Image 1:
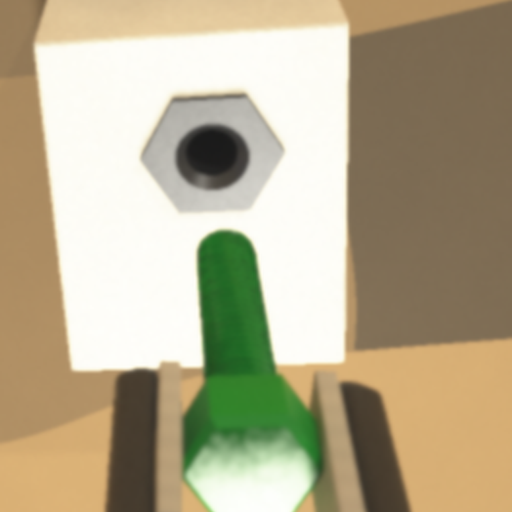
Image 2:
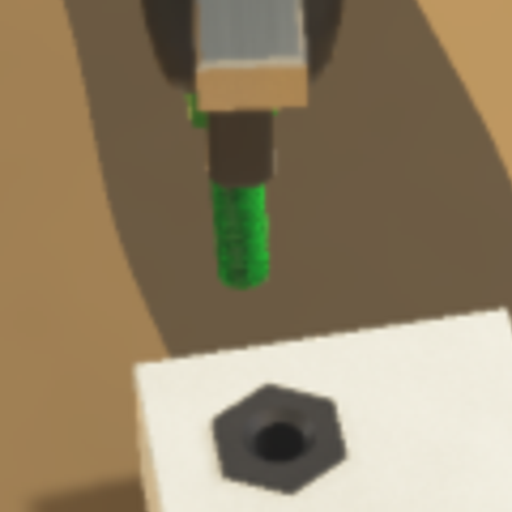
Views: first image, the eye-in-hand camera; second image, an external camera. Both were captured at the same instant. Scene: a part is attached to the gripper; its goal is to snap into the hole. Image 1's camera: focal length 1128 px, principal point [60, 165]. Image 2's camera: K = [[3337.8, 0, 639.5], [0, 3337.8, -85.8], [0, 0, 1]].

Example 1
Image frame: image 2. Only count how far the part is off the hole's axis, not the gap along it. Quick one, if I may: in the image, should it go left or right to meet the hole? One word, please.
right

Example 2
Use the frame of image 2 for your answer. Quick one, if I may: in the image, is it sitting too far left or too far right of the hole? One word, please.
left

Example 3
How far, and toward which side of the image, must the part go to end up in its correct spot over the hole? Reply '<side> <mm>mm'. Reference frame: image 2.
right 3.5mm
